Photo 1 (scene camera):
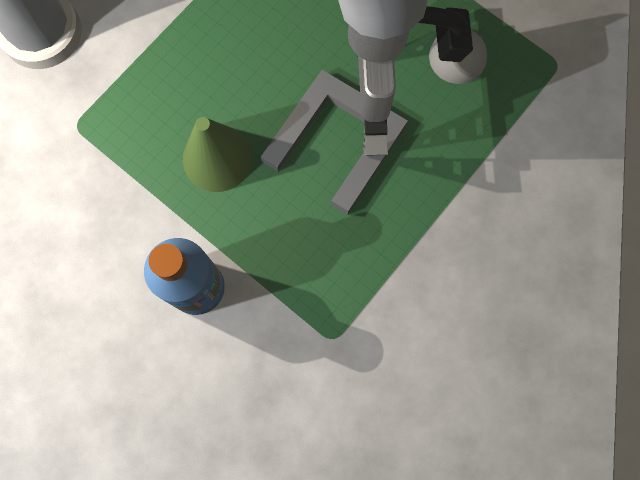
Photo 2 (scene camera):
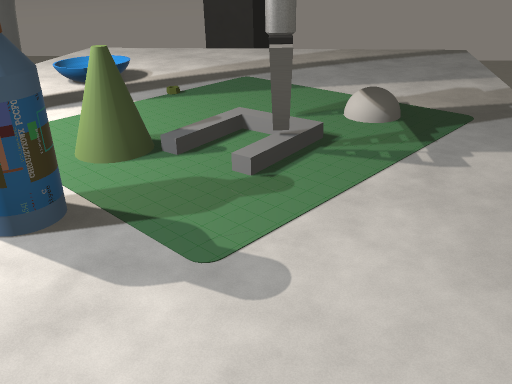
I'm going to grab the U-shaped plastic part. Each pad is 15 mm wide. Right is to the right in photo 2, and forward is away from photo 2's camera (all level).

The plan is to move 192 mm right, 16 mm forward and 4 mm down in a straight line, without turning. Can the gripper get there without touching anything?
No.
